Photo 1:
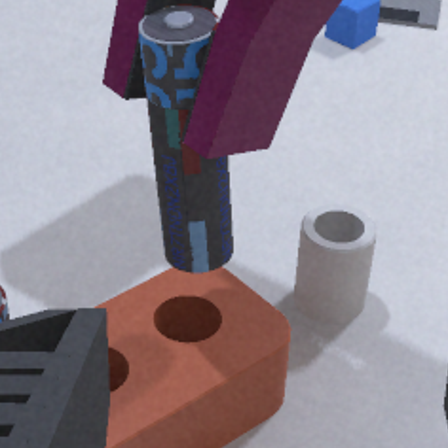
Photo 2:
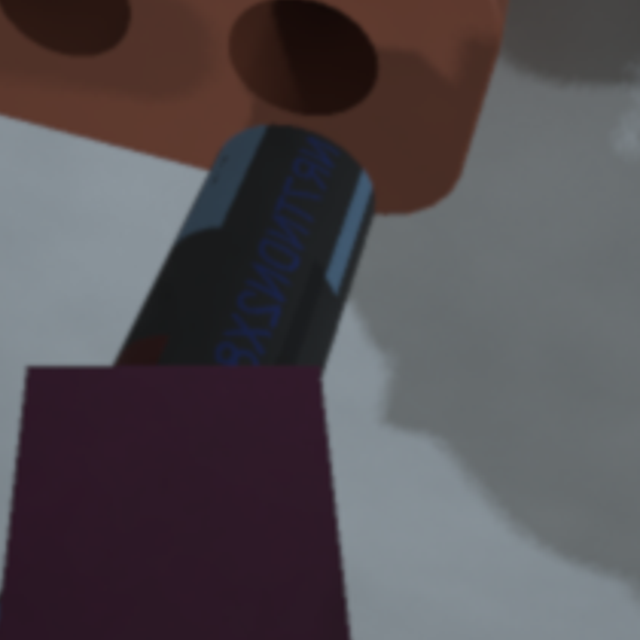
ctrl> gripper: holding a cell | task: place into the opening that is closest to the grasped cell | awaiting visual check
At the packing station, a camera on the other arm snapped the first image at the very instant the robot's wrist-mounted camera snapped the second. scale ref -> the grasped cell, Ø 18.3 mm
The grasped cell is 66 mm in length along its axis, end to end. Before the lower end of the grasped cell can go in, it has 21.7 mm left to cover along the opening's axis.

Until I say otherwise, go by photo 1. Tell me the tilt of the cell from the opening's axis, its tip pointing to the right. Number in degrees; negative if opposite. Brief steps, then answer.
Tip at (199, 252)
50 mm back along its center line: (184, 83)
If it were straight, that would be at (202, 85)
The difference has a component of 17.9 px to the left
At about 4.33 px/mm, that's 17.9 / 4.33 = 4.1 mm
Its rear end leans asin(4.1 / 50) = 5° that way, so its tip points to the right
Final answer: +5
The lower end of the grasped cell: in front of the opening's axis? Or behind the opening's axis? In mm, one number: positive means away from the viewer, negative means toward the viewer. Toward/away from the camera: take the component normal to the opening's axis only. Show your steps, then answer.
Photo 1: tip at (199, 252), opening at (187, 318)
Photo 2: tip at (293, 188), opening at (302, 58)
Let g be the gap along the axis, d the offset away from photo 1's camera, and s the offset to the right in photo 1
s ≈ 2.8 mm
In photo 1 it looks 17.6 mm out along the axis: 0.72 g + 0.69 d = 17.6
In photo 2 it looks 13.8 mm out along the axis: 0.67 g - 0.63 d + 0.4 s = 13.8
Solving: g = 21.7 mm, d = 2.9 mm
Final answer: +2.9
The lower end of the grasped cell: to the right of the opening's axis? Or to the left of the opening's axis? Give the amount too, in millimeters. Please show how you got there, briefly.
Tip at (199, 252), opening at (187, 318)
Gap along the axis ≈ 21.7 mm
Pushed straight in, it lands at (198, 311)
Its miss has a component of 10.3 px to the right
Scale that way ≈ 3.61 px/mm
Offset = 10.3 / 3.61 = 2.9 mm
Final answer: 2.9 mm right
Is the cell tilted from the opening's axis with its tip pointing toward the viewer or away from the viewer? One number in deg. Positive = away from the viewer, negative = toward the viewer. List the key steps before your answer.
Tip at (199, 252)
50 mm back along its center line: (184, 83)
If it were straight, that would be at (202, 85)
The difference has a component of 3.3 px away from the viewer
At about 2.34 px/mm, that's 3.3 / 2.34 = 1.4 mm
Its rear end leans asin(1.4 / 50) = 2° that way, so its tip points toward the viewer
Final answer: -2
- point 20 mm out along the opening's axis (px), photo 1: (188, 263)
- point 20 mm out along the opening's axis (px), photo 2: (262, 171)
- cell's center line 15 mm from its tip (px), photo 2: (254, 284)
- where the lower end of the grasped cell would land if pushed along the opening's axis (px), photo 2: (333, 64)
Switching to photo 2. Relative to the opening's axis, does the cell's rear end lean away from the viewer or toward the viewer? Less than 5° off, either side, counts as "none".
none
